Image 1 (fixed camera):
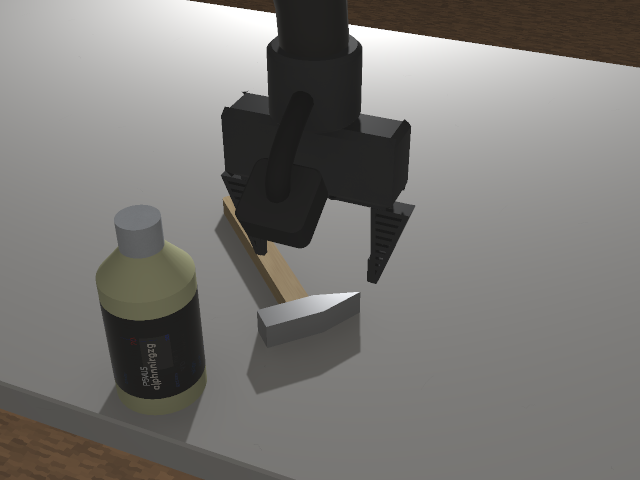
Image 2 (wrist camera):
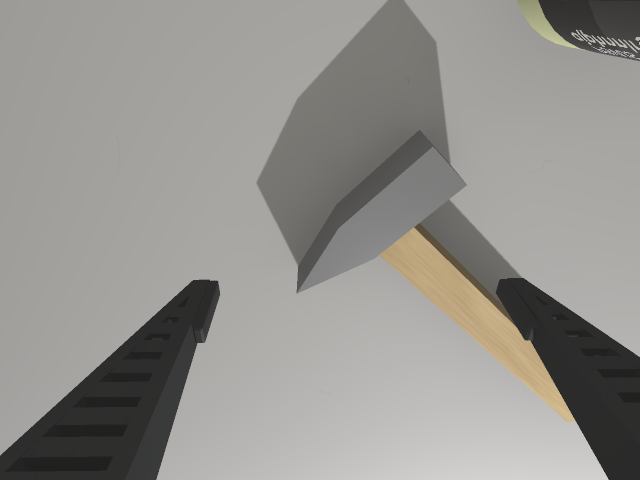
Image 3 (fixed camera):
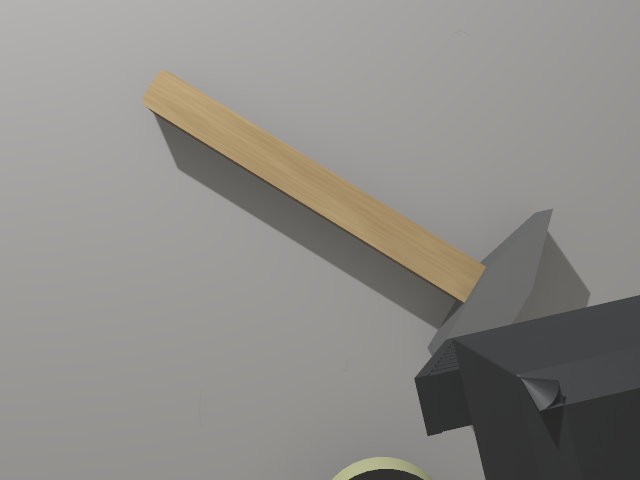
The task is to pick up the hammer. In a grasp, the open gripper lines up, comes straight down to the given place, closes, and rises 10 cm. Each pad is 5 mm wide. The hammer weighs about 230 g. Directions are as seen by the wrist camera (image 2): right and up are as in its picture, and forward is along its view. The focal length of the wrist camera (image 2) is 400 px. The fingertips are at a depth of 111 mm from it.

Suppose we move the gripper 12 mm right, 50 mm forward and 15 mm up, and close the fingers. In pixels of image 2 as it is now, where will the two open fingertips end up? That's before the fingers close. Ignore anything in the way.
(281, 234) and (473, 233)

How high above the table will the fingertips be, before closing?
14 mm

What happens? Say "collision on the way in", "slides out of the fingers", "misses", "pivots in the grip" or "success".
success
